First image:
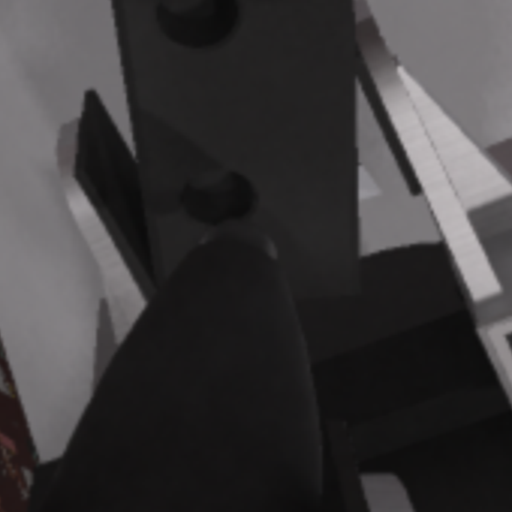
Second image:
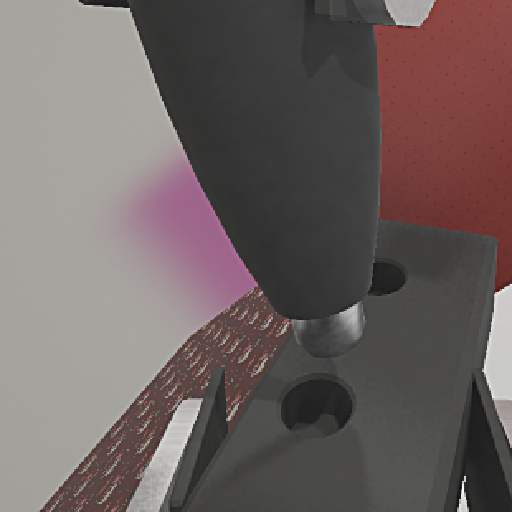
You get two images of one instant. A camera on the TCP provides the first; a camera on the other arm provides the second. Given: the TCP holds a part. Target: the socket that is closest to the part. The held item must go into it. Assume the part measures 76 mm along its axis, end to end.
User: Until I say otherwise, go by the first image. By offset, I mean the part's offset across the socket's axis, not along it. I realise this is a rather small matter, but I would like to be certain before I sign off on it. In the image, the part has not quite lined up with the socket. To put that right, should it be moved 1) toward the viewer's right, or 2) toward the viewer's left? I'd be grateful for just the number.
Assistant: 2
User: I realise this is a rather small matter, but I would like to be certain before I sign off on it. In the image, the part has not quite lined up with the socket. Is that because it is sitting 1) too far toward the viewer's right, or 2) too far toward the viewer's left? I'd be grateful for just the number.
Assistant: 1
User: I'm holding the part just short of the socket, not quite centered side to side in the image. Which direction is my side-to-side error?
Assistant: Rightward.
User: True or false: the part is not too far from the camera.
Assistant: True
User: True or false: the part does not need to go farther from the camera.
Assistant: False
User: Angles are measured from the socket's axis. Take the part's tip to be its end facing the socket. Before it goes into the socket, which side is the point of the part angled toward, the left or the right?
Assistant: It's angled toward the right.
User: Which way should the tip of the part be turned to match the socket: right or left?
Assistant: Left
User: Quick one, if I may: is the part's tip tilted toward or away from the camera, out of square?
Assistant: Away
